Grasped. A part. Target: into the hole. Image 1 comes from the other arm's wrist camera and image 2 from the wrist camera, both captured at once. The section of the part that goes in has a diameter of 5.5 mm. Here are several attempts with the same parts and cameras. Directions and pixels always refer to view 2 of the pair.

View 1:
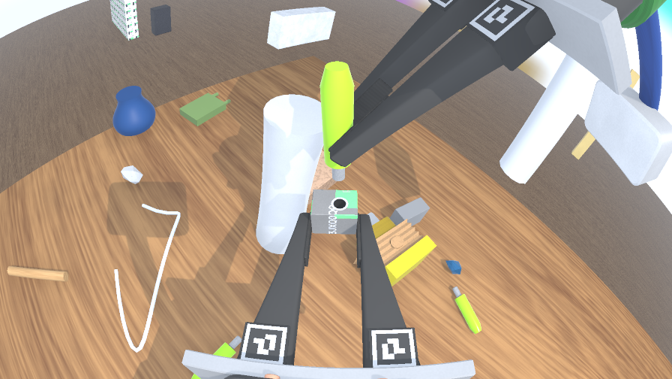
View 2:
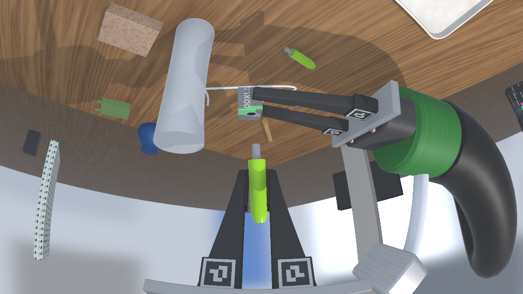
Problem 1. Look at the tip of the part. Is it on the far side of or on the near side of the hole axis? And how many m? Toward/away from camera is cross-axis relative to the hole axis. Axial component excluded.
Far side, 0.001 m
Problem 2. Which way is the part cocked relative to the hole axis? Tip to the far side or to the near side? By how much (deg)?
Near side, 1°
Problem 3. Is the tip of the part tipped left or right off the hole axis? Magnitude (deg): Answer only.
Left, 2°
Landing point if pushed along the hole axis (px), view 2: (255, 114)

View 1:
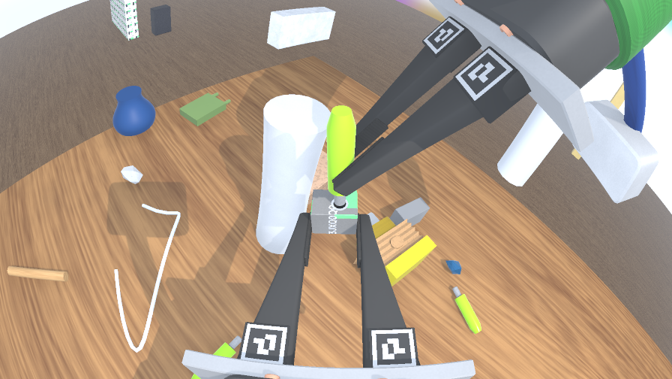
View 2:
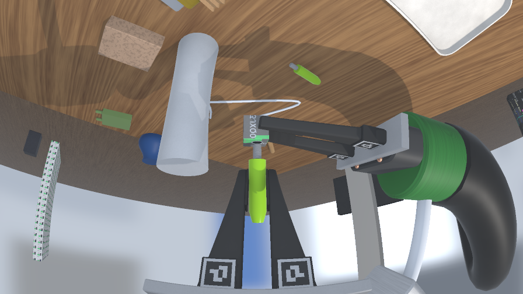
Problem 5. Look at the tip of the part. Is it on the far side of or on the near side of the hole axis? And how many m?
0.000 m
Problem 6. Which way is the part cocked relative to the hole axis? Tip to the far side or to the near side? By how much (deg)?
0°
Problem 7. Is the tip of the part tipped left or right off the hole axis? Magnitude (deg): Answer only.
0°
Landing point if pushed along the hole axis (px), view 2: (257, 142)

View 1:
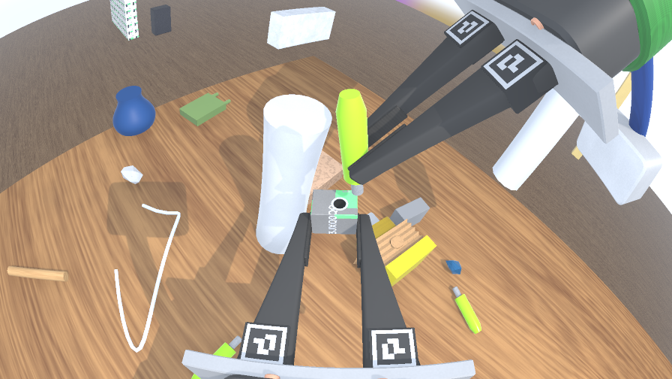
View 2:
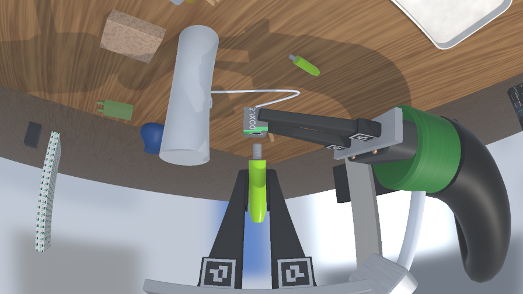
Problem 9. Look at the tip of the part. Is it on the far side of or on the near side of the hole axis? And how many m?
Near side, 0.008 m
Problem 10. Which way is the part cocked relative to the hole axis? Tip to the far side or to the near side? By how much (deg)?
Near side, 6°
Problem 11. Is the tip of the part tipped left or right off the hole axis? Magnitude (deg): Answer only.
0°
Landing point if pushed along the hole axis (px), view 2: (257, 130)
